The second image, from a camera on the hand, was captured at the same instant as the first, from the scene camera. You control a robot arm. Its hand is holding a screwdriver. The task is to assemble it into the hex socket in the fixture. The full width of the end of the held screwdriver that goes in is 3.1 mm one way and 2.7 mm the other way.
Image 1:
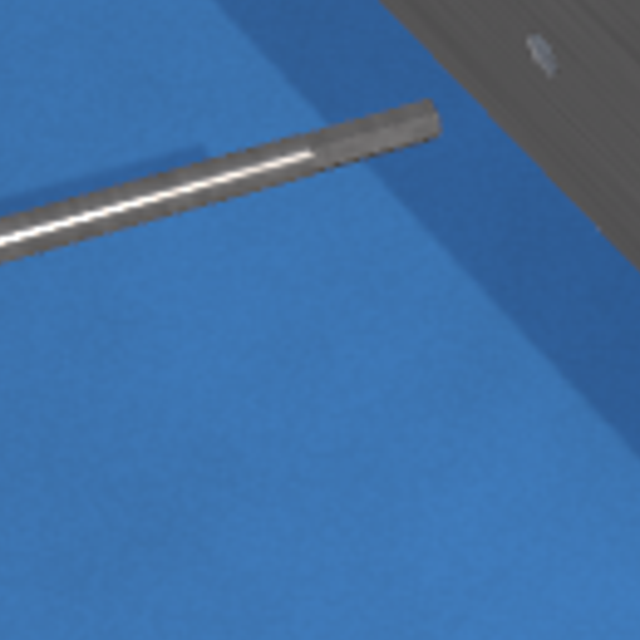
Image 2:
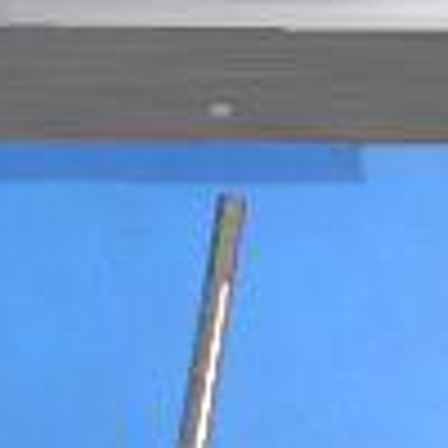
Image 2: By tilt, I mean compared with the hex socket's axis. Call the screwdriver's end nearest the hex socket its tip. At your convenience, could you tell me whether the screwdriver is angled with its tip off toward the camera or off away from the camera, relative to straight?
Away
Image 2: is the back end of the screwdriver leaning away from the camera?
no
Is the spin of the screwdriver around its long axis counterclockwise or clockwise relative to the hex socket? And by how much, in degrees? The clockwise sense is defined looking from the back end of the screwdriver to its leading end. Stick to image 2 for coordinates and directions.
Hard to tell from this view: somewhere between 11° clockwise and 26° counterclockwise. I'd look again from closer, or from another side.
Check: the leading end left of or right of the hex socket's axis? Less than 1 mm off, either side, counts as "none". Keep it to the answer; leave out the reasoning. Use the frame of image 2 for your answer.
none
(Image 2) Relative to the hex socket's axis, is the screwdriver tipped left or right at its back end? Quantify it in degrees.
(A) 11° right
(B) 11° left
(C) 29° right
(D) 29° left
B
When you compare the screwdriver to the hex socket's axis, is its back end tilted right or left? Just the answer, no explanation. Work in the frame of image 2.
left
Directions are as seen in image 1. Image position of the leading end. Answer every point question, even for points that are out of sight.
(434, 118)
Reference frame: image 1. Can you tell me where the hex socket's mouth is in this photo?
(542, 53)
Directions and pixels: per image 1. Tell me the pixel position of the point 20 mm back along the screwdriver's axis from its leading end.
(174, 191)
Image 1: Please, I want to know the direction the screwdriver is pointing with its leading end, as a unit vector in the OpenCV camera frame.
[0.91, -0.30, 0.29]
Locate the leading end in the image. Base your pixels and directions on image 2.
(232, 197)
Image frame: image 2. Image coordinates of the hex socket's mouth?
(224, 109)
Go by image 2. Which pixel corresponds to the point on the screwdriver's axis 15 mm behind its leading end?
(210, 333)
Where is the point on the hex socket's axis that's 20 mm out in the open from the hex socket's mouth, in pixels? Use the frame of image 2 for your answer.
(231, 292)
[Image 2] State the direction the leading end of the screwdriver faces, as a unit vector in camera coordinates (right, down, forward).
[0.21, -0.90, 0.38]
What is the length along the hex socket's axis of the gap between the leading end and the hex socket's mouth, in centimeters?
0.98
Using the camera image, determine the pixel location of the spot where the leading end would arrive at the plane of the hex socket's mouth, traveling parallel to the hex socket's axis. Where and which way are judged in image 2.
(229, 109)
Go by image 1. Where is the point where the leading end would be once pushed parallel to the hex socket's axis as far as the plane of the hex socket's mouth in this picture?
(546, 55)
